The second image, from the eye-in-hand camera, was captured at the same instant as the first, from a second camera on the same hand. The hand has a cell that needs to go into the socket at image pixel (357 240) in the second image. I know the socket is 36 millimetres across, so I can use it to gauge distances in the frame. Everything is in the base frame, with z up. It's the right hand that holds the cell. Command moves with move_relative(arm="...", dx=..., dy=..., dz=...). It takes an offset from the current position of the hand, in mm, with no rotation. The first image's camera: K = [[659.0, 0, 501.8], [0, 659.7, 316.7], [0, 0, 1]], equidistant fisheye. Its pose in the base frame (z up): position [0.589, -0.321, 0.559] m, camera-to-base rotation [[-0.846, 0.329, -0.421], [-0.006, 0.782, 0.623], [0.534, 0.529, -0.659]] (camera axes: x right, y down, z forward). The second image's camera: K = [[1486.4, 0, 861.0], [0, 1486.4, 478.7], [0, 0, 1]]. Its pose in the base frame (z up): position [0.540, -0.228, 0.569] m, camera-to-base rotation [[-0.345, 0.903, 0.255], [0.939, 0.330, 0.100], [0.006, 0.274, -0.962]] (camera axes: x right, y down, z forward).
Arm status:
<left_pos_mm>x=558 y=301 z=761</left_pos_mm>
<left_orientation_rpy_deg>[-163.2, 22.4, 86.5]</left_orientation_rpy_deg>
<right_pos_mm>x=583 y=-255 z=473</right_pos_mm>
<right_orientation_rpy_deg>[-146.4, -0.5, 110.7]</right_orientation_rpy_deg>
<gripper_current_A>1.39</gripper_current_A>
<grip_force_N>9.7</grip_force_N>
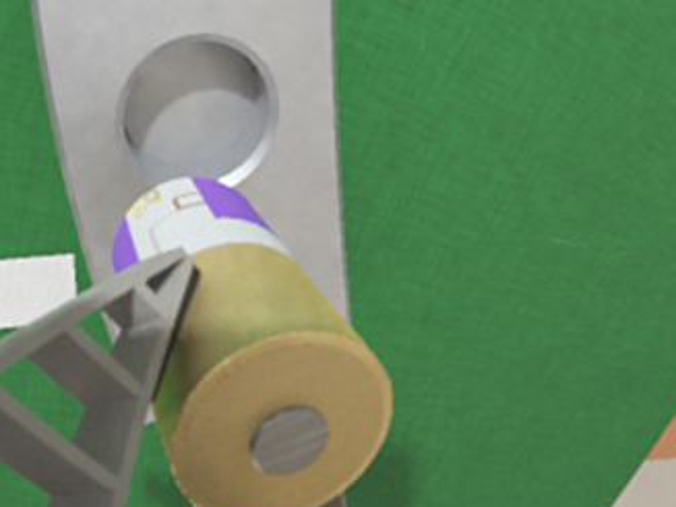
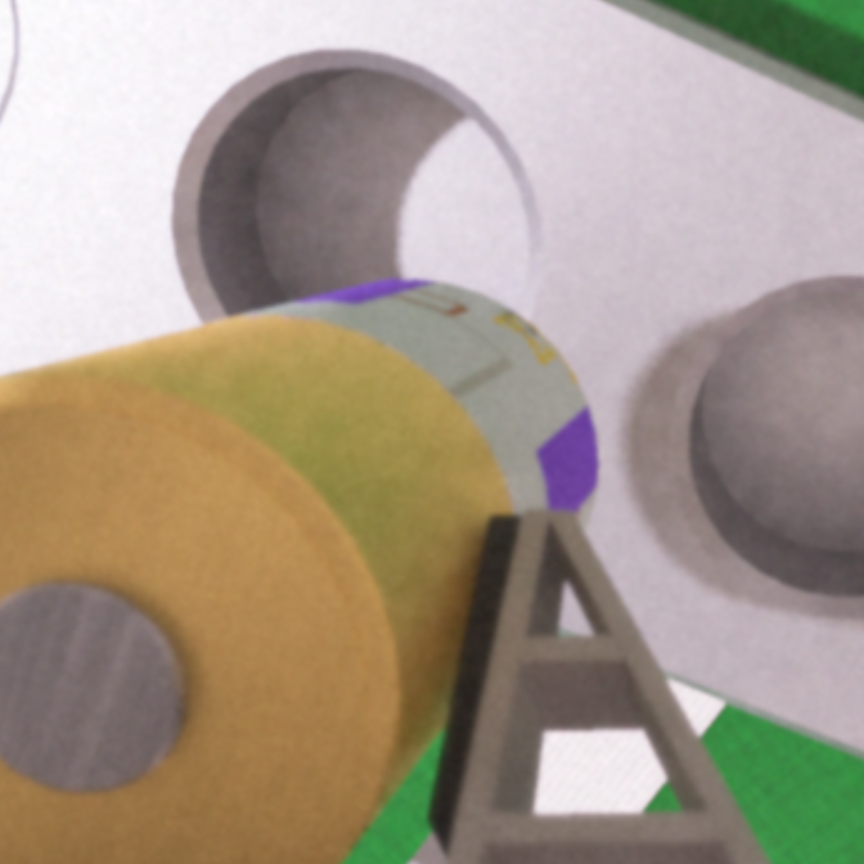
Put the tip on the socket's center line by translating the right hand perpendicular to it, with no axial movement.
move_relative(arm="right", dx=-11, dy=-18, dz=0)
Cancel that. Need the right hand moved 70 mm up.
move_relative(arm="right", dx=0, dy=0, dz=70)
